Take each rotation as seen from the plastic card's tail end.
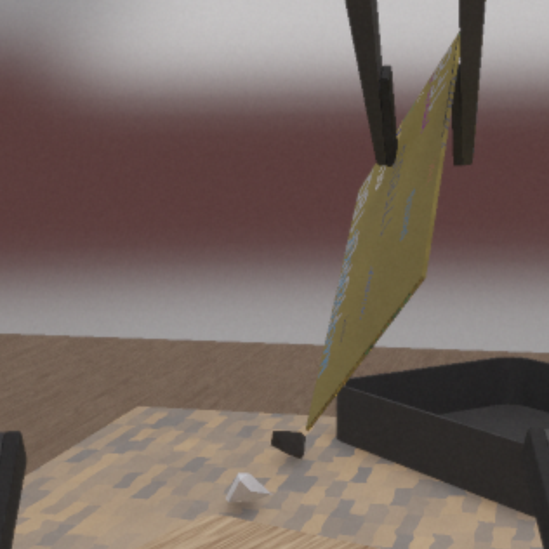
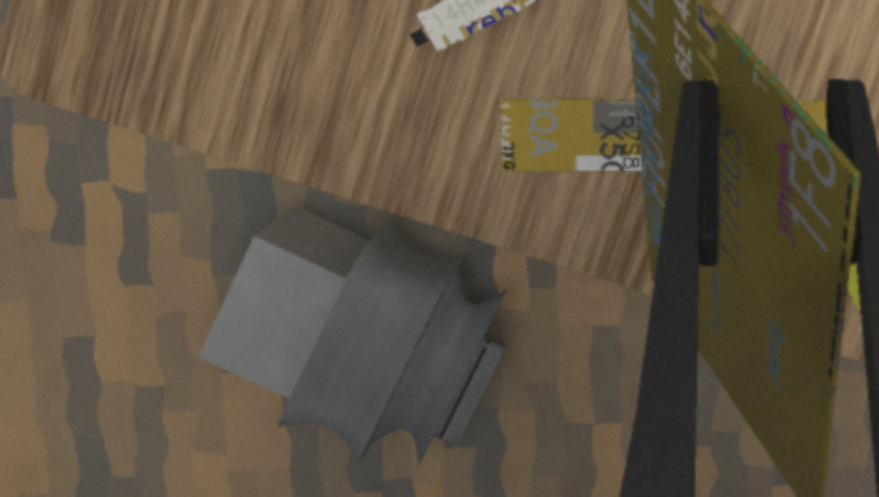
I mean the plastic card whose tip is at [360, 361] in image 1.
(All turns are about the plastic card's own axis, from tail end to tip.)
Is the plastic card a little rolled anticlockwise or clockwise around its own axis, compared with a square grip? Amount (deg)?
31 deg anticlockwise
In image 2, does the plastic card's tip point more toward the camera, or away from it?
Away
